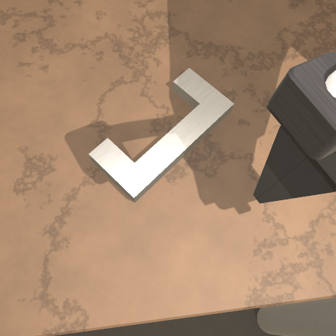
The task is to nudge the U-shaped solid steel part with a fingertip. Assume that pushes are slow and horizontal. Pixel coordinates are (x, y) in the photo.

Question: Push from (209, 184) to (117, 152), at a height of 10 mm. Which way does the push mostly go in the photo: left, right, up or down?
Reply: left

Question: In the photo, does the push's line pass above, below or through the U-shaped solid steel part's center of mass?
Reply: Below it

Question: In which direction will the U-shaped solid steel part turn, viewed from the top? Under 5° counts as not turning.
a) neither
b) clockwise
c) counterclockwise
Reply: b
